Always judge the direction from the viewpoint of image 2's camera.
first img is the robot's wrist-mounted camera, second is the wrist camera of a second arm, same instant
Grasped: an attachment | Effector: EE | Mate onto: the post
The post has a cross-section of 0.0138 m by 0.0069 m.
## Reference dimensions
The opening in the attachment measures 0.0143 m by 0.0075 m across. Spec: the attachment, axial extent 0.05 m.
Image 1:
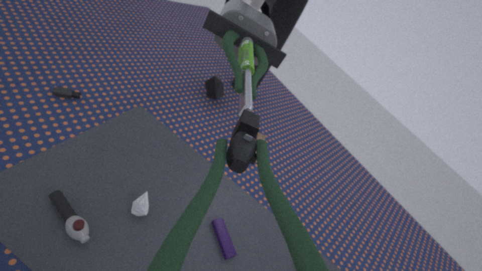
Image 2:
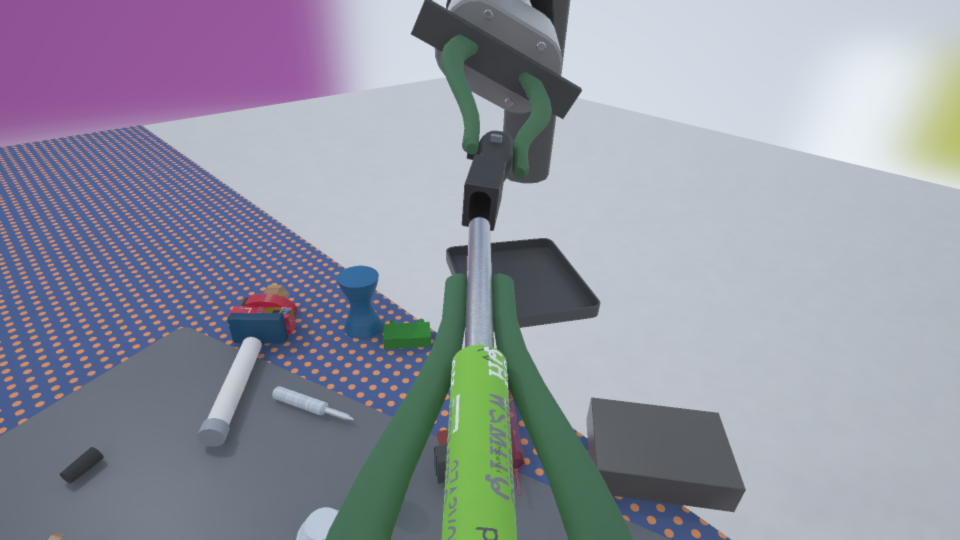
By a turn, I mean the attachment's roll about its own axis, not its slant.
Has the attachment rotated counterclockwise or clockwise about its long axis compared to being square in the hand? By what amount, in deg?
counterclockwise, 23 degrees

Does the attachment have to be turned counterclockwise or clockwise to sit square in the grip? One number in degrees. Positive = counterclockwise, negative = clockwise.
-23
